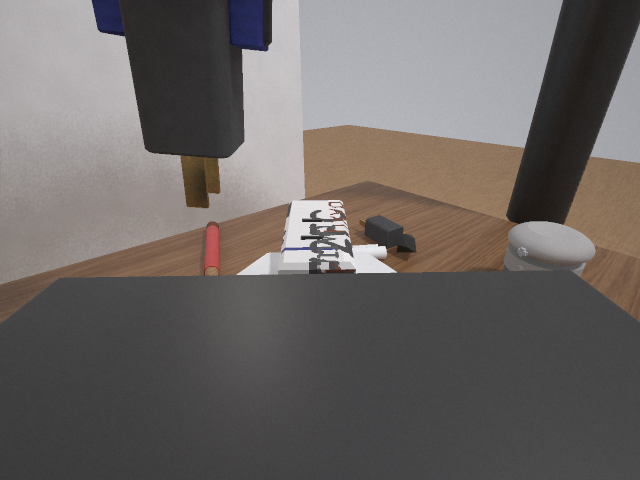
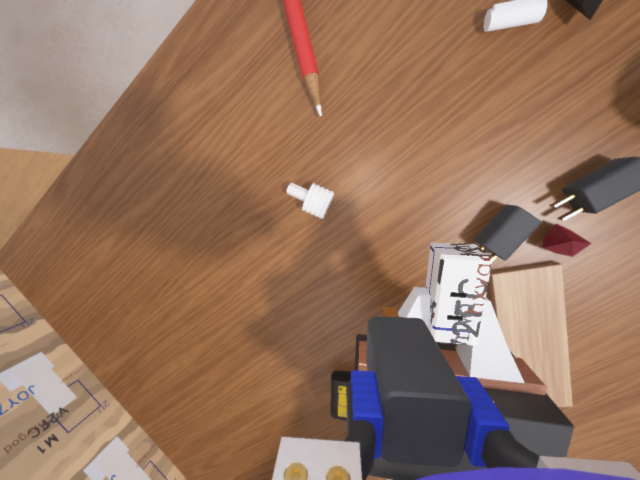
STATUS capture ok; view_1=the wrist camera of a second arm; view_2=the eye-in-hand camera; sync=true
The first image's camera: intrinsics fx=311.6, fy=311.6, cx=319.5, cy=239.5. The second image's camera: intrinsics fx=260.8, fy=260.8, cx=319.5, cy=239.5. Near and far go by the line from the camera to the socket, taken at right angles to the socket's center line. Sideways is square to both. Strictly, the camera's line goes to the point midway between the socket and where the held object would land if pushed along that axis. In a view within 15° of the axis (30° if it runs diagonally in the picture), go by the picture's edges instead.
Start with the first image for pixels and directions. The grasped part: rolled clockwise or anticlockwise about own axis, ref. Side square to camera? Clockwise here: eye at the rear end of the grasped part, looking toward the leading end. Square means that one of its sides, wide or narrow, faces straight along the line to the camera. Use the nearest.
clockwise

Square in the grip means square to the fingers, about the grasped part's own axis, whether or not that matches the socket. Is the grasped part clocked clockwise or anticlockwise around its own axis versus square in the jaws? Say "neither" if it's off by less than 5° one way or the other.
neither

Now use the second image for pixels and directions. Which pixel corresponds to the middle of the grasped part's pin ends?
(387, 320)

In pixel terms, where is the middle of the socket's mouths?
(456, 306)

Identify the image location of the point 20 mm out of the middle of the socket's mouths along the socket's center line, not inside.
(472, 330)

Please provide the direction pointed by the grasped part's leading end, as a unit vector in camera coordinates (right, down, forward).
[0.08, -0.24, 0.97]

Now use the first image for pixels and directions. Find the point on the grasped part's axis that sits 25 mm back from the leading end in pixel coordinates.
(196, 116)

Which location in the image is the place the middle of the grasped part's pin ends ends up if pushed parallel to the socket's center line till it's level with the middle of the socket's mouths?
(212, 234)

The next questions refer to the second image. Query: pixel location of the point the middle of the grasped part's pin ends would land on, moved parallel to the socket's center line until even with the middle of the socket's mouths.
(385, 306)

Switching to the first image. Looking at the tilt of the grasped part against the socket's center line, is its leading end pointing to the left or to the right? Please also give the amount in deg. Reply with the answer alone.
6° left

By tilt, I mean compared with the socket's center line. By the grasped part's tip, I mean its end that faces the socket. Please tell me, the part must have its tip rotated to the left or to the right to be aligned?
To the right.

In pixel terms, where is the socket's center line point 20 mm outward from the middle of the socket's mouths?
(310, 173)

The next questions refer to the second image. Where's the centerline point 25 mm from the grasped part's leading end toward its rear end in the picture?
(398, 355)

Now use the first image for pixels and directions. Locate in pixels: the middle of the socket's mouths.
(312, 228)

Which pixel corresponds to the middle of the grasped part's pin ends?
(204, 199)
